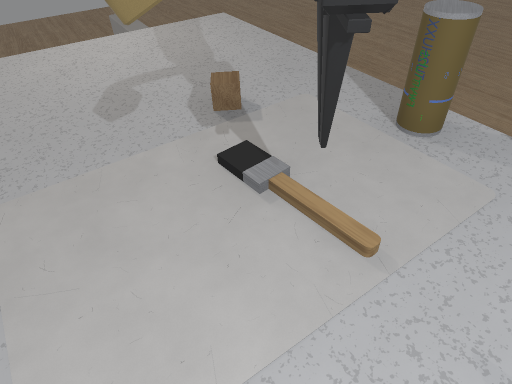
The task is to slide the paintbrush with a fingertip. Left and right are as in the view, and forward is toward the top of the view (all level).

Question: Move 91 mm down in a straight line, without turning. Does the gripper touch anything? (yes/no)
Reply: yes
